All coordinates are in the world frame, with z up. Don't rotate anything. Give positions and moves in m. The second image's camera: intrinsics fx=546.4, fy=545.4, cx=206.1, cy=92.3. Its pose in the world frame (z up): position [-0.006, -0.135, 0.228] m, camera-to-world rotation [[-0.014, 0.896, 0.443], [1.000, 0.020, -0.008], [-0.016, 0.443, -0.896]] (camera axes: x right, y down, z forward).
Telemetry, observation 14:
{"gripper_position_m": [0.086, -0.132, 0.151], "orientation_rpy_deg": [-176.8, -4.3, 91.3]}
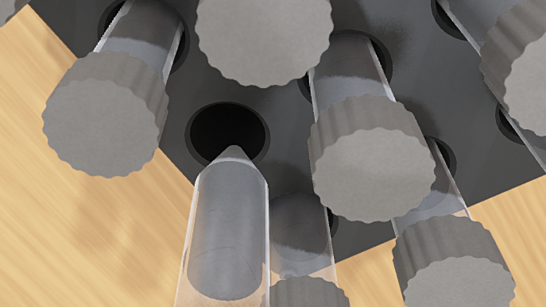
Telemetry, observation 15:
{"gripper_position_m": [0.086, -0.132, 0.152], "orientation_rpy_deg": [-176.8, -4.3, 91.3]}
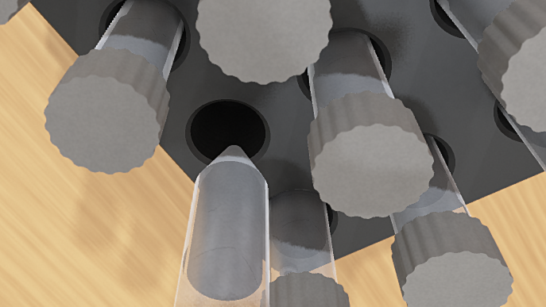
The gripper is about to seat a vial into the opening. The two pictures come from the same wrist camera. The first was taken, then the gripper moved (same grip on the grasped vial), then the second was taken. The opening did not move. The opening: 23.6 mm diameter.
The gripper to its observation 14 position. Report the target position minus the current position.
[0.000, 0.000, -0.001]
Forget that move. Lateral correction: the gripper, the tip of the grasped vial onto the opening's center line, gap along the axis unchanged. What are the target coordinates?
[0.086, -0.134, 0.152]
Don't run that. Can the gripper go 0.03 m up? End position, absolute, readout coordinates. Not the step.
[0.086, -0.132, 0.182]
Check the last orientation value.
[-176.8, -4.3, 91.3]
